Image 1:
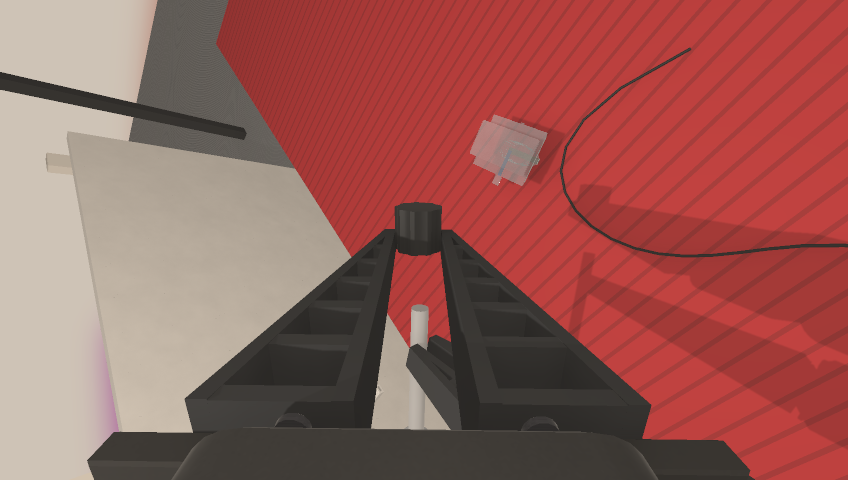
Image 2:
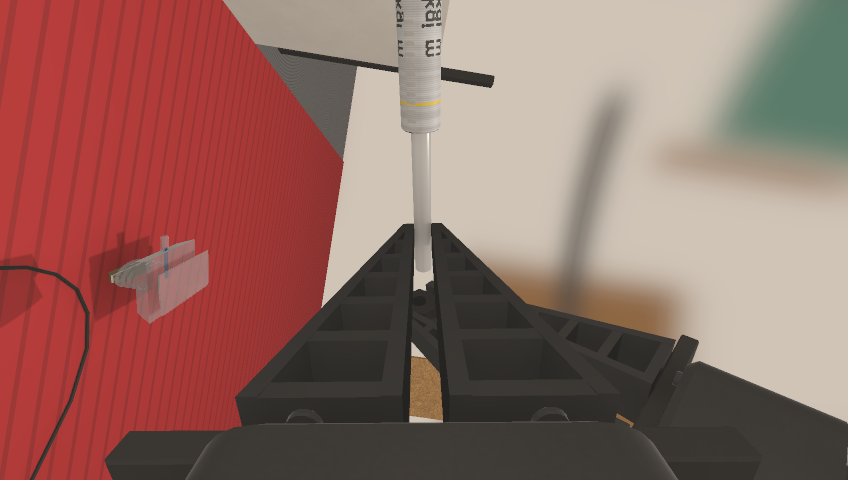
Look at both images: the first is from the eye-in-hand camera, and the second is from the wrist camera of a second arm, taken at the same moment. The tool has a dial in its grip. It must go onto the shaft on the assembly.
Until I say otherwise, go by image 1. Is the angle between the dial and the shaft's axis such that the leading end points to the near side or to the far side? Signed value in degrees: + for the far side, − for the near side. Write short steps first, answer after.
Leading end at (418, 248)
10 mm back along its center line: (418, 225)
If it were straight, that would be at (419, 225)
The difference has a component of 0.3 px to the near side
At about 0.49 px/mm, that's 0.3 / 0.49 = 0.6 mm
Its tail end leans asin(0.6 / 10) = 3° that way, so its leading end points to the far side
Answer: 3

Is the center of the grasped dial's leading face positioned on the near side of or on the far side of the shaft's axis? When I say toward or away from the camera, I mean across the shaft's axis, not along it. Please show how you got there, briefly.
Image 1: leading end at (418, 248), shaft at (420, 308)
Image 2: leading end at (419, 301), shaft at (423, 267)
Let g be the gap along the axis, d the offset away from image 1's camera, and s the offset to the right in image 1
s ≈ -1.4 mm
In image 1 it looks 24.3 mm out along the axis: 0.91 g + 0.41 d = 24.3
In image 2 it looks 16.9 mm out along the axis: 0.8 g - 0.42 d + 0.44 s = 16.9
Solving: g = 24.5 mm, d = 4.9 mm
Answer: far side

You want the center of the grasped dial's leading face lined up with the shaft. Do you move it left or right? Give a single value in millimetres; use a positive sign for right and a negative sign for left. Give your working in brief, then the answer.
Leading end at (418, 248), shaft at (420, 308)
Gap along the axis ≈ 24.5 mm
Pushed straight on, it lands at (416, 303)
Its miss has a component of 3.4 px left
Scale that way ≈ 2.34 px/mm
Offset = 3.4 / 2.34 = 1.5 mm
Answer: 1.5
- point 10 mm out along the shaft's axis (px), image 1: (420, 285)
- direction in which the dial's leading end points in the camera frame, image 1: [0.00, 0.95, 0.30]
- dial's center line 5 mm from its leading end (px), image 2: (419, 308)
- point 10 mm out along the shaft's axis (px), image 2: (423, 284)
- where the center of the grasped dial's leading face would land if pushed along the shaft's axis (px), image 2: (418, 261)
